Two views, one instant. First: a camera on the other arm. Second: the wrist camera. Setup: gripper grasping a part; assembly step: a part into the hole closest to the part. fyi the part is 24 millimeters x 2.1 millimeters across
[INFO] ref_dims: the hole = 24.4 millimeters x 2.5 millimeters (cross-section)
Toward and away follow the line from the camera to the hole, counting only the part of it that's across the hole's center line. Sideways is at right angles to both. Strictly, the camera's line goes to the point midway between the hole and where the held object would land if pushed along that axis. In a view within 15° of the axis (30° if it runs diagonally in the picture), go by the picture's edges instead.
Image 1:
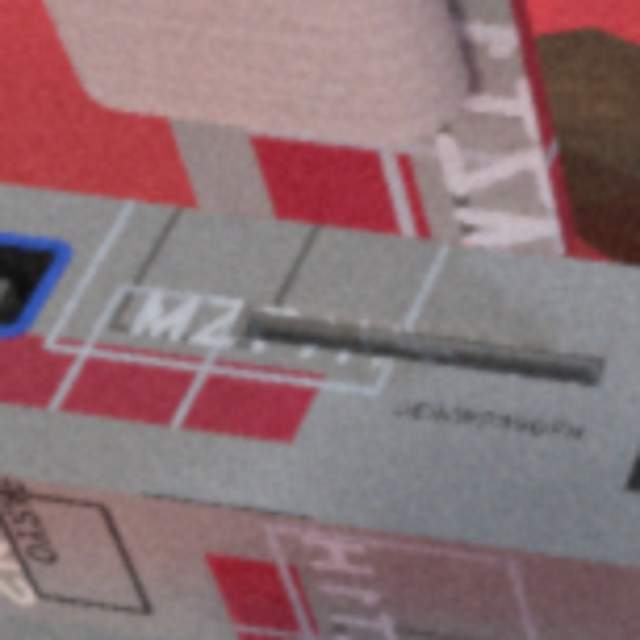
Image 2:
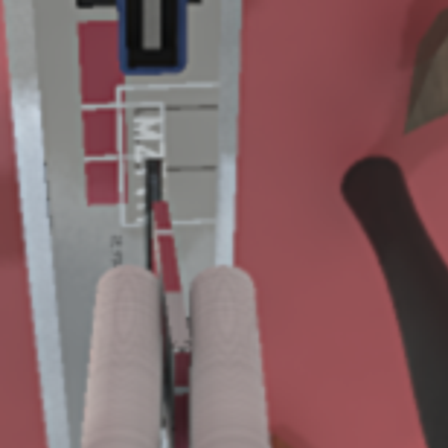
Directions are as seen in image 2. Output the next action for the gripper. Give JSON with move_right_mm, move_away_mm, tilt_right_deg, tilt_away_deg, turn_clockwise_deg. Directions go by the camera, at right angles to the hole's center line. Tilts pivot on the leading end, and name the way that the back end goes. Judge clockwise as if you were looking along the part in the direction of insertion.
{"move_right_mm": 0.0, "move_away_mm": 0.0, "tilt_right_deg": 0, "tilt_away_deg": 0, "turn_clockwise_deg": 0}
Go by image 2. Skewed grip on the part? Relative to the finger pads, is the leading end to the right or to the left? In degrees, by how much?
5 deg left
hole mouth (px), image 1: [421, 341]
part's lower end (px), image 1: [387, 223]
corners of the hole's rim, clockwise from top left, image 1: [252, 304], [605, 352], [593, 379], [238, 331]
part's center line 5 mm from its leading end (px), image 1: [371, 165]
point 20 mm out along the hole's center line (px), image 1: [356, 115]
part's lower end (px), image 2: [160, 272]
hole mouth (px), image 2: [155, 231]
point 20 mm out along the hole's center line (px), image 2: [165, 311]
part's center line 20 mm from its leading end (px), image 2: [172, 362]
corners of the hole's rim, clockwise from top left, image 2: [145, 161], [162, 160], [163, 295], [148, 296]
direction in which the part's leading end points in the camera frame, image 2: [-0.09, -0.64, 0.77]
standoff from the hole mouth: 11 mm
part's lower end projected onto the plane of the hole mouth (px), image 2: [155, 231]
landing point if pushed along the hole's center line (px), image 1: [421, 341]
